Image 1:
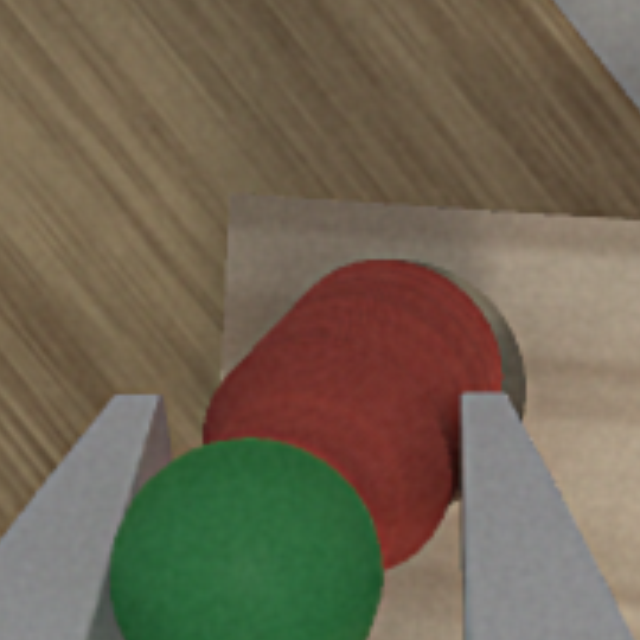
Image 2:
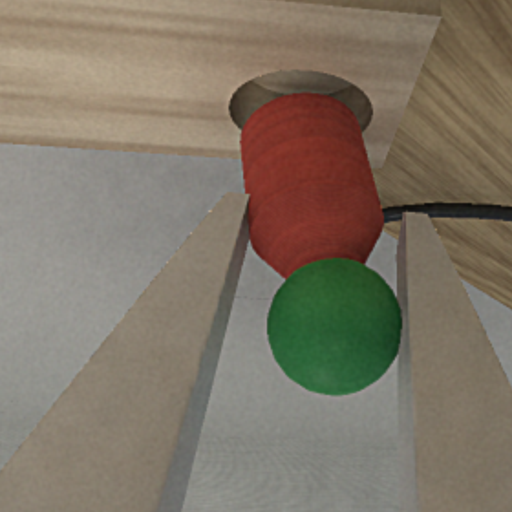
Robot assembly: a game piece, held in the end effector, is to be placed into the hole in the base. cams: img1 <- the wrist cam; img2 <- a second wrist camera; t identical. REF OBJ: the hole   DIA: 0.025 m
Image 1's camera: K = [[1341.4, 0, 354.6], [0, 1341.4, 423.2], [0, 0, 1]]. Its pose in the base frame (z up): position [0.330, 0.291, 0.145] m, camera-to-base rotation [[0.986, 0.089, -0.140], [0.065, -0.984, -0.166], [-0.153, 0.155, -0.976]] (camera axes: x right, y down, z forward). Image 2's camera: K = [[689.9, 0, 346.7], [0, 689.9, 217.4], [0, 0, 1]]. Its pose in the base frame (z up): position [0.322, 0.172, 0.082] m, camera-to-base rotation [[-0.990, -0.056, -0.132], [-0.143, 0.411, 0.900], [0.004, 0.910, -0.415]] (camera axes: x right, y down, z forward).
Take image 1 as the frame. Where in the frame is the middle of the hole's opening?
(396, 389)
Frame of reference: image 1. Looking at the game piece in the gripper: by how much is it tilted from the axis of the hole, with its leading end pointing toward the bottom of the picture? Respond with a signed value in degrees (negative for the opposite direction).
-16
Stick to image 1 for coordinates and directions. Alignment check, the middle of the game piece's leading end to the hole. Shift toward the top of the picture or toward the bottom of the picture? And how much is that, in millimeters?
Down, 3 mm
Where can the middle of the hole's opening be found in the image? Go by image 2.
(301, 113)
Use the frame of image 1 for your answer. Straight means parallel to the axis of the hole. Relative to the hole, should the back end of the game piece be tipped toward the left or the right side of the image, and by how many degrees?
Toward the right side, 8 degrees
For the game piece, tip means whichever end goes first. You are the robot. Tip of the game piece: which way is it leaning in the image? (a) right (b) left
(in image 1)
a
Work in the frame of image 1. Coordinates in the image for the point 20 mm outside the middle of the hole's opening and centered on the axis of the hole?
(367, 420)
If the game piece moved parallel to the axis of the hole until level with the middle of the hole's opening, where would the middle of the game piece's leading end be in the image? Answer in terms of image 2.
(300, 122)
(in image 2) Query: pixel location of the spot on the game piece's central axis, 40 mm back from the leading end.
(336, 334)
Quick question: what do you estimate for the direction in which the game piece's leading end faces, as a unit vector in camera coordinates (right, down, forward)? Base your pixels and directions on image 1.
[0.29, -0.42, 0.86]
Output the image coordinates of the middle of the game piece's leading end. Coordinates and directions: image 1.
(393, 364)
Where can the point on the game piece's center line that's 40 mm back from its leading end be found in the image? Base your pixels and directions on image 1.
(240, 584)
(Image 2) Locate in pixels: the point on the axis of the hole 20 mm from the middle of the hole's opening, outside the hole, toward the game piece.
(298, 218)
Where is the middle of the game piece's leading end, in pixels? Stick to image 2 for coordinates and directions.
(300, 138)
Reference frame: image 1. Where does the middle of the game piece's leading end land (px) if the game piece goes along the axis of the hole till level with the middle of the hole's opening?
(397, 360)
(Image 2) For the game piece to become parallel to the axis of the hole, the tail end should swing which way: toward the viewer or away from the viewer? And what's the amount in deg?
Away, 16°
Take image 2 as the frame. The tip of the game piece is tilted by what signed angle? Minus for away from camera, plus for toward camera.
-16°
